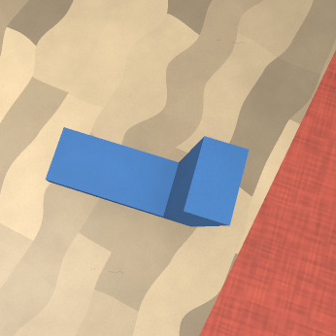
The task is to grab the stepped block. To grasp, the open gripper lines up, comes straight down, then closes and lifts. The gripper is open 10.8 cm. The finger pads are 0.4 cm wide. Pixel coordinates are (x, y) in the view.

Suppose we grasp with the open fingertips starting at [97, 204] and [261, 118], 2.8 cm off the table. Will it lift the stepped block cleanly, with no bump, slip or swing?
No
